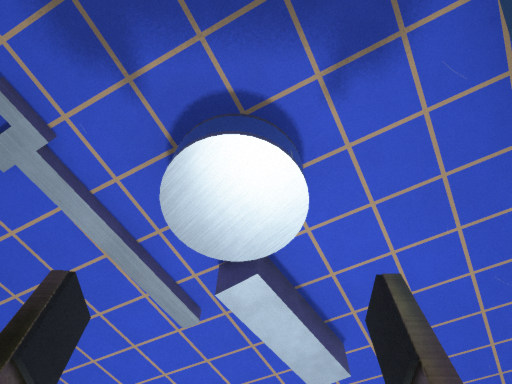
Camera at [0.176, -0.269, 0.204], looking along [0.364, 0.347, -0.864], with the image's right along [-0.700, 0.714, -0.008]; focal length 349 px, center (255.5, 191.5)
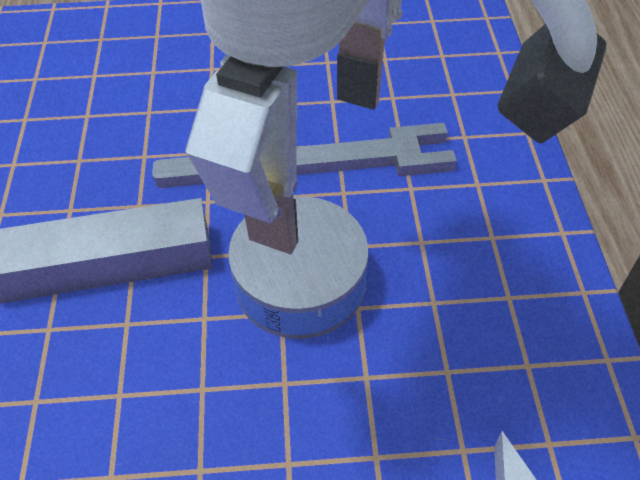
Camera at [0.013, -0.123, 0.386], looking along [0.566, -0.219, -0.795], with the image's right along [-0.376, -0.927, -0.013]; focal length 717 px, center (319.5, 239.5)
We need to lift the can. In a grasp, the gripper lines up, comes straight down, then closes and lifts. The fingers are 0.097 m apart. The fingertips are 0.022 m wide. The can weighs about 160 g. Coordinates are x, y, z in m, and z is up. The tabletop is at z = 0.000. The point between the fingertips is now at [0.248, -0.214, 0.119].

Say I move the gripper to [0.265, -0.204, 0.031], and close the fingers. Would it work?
Yes.

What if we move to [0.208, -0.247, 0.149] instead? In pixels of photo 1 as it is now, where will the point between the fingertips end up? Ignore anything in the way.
[221, 225]

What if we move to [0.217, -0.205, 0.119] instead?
[312, 261]

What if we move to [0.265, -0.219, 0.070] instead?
[202, 229]

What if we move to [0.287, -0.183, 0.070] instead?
[227, 291]

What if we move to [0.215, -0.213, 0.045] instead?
[283, 148]

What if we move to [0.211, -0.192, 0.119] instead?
[350, 272]

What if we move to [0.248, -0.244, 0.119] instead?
[154, 247]
